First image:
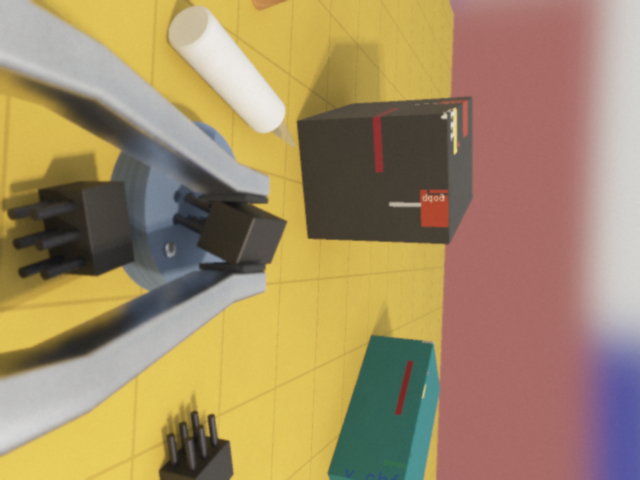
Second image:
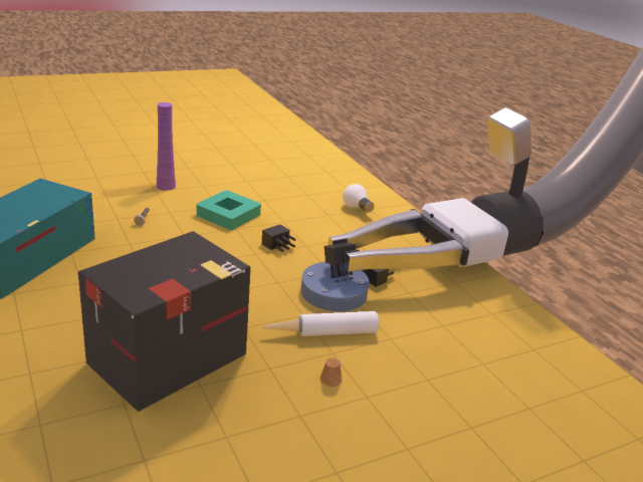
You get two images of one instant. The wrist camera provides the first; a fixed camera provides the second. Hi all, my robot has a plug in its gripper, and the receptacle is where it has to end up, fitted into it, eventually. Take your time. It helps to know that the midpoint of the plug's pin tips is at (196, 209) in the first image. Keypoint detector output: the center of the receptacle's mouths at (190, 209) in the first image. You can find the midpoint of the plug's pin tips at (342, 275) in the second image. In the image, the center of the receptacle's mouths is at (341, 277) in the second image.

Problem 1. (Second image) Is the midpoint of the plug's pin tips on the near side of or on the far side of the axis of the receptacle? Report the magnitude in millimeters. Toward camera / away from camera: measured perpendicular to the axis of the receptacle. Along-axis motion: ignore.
0.0 mm
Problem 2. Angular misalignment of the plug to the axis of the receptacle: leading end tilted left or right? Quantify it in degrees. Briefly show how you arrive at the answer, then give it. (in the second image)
Leading end at (342, 275)
20 mm back along its center line: (340, 255)
If it were straight, that would be at (344, 257)
The difference has a component of 4.2 px left
At about 1.05 px/mm, that's 4.2 / 1.05 = 4.0 mm
Its rear end leans asin(4.0 / 20) = 12° that way, so its leading end points right
Answer: Right, 12°
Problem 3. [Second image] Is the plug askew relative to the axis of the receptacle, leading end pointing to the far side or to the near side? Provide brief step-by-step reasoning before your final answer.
If it were straight, the plug would be seen about 59° from end-on
It's seen about 77° from end-on
Its rear end leans 77 - 59 = 18° to the far side, so its leading end points to the near side
Answer: Near side
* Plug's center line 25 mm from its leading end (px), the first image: (252, 237)
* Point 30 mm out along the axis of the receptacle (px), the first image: (264, 210)
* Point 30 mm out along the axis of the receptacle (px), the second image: (345, 250)
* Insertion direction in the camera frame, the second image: [-0.10, 0.87, 0.48]
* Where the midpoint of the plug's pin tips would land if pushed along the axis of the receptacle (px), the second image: (341, 277)
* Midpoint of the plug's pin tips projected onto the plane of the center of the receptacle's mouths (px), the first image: (190, 209)
